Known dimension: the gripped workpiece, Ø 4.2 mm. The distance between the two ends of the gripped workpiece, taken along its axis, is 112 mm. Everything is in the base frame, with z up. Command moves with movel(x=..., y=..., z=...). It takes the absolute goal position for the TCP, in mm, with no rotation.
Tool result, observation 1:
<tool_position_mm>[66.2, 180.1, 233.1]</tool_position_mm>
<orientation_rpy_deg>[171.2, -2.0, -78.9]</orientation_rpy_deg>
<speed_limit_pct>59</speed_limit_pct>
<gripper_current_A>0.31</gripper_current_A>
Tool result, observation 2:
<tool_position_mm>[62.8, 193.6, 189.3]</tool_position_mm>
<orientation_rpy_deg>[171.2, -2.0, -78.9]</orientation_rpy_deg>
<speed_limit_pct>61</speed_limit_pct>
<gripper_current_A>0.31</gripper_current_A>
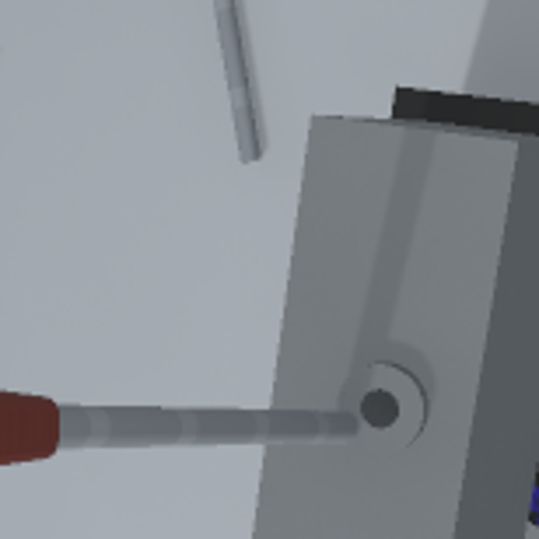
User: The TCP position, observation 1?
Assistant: [66.2, 180.1, 233.1]
